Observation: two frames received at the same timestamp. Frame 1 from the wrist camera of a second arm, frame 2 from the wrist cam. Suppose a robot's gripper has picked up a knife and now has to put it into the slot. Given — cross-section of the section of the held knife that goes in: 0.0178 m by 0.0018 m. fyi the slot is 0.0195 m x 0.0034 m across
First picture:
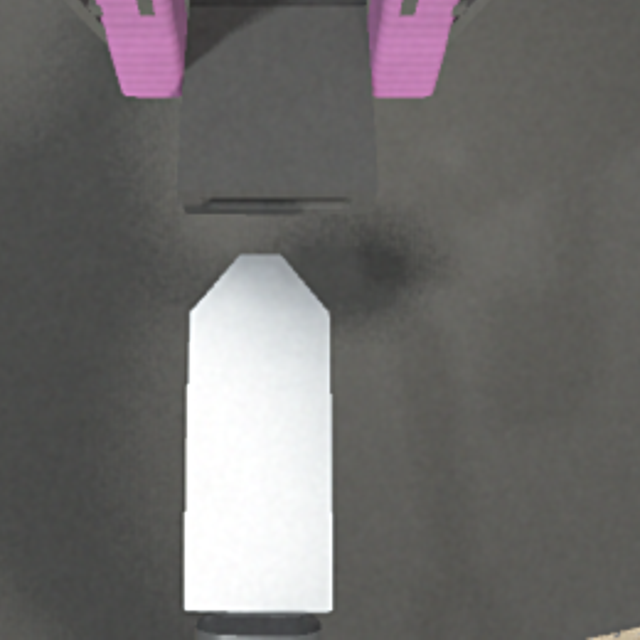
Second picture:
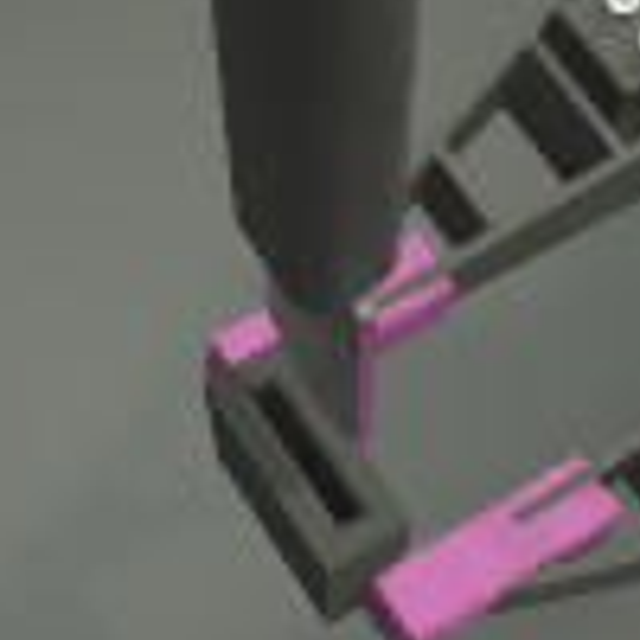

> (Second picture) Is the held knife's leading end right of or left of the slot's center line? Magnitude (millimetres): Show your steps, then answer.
Tip at (319, 399), slot at (305, 451)
Gap along the axis ≈ 8.4 mm
Pushed straight in, it lands at (319, 421)
Its miss has a component of 14.8 px right
Scale that way ≈ 8.72 px/mm
Offset = 14.8 / 8.72 = 1.7 mm
Answer: right, 1.7 mm

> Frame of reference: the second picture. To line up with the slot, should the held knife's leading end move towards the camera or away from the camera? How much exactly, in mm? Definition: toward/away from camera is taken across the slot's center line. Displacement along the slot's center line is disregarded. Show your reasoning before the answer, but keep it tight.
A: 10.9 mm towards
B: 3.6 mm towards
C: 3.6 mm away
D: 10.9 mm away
The second picture: tip at (319, 399), slot at (305, 451)
The first picture: tip at (260, 255), slot at (277, 203)
Let g be the gap along the axis, d the offset away from the second picture's camera, and s the offset to the right in the second picture
s ≈ 1.7 mm
In the second picture it looks 5.8 mm out along the axis: 0.28 g + 0.96 d - 0.01 s = 5.8
In the first picture it looks 7.1 mm out along the axis: 0.95 g - 0.15 d - 0.26 s = 7.1
Solving: g = 8.5 mm, d = 3.6 mm
Answer: B

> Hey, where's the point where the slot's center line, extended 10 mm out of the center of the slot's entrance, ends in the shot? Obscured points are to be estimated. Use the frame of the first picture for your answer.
(277, 272)

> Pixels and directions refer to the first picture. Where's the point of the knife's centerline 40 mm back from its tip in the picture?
(258, 555)

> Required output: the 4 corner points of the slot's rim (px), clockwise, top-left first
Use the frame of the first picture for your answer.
(207, 199), (347, 199), (345, 206), (209, 206)

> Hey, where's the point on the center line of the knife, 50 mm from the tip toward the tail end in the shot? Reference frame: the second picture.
(316, 227)

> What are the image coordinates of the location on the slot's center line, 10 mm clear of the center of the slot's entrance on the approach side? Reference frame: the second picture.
(304, 426)

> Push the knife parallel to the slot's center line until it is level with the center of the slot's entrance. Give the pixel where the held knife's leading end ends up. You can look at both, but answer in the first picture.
(261, 196)
